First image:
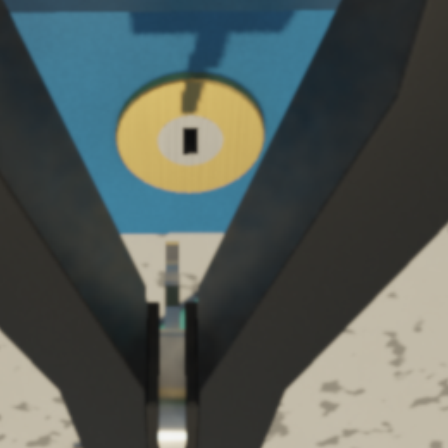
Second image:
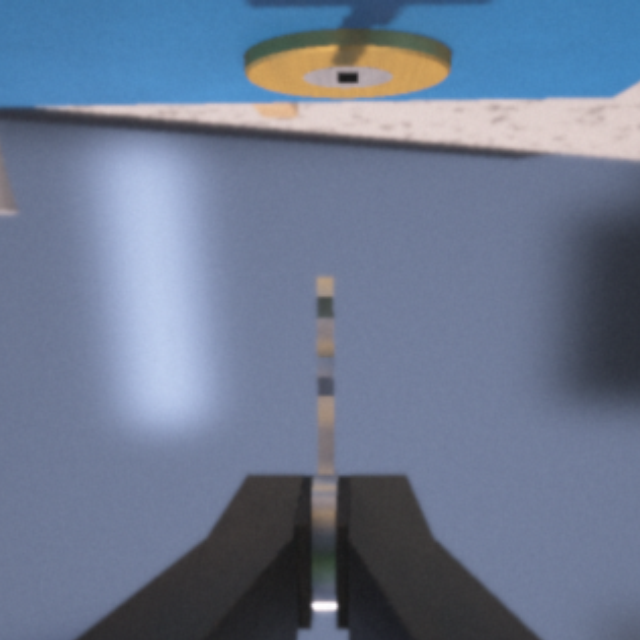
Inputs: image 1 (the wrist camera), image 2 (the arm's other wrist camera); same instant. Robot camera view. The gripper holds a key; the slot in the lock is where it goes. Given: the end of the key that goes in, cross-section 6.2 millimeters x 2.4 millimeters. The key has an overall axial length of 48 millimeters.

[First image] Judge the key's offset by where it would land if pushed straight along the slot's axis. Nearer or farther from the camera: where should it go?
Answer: farther
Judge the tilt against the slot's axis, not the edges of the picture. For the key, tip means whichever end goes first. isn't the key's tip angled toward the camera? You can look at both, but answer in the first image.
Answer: no
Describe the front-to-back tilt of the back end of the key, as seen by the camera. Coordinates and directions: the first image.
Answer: Leaning toward the camera
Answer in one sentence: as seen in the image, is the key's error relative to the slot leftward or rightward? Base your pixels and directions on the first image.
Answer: Its error is leftward.
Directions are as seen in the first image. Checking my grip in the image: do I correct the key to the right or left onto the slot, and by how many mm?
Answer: Right, 4 mm
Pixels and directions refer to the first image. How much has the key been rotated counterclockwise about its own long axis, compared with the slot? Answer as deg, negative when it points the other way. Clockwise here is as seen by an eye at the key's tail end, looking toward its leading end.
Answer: 0
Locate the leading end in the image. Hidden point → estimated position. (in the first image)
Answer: (172, 245)
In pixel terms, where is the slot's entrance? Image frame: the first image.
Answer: (190, 141)
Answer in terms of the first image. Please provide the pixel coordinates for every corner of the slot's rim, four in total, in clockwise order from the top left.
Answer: (182, 127), (198, 127), (197, 154), (182, 154)
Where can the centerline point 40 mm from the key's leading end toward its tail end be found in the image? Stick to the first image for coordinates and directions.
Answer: (172, 418)
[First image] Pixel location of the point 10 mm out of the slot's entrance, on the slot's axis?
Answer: (191, 180)
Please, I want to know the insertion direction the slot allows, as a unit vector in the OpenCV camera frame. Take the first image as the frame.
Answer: [-0.01, -0.87, 0.50]
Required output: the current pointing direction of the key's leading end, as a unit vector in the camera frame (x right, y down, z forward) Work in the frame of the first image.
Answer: [0.00, -0.75, 0.66]
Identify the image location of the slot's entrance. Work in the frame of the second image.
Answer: (347, 77)
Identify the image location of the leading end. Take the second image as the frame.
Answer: (325, 278)
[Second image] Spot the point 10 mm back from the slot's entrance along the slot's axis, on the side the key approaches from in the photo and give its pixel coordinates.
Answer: (349, 158)
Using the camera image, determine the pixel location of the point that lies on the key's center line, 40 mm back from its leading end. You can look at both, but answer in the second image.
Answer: (327, 547)
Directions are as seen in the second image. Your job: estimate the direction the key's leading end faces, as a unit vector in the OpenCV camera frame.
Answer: [0.00, -0.99, -0.13]
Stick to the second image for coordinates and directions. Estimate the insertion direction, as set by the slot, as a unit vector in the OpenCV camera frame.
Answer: [-0.01, -0.95, -0.32]
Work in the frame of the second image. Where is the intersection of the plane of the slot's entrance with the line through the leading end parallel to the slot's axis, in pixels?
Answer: (320, 76)
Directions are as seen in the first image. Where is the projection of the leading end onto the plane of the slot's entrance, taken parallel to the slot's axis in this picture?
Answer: (170, 137)
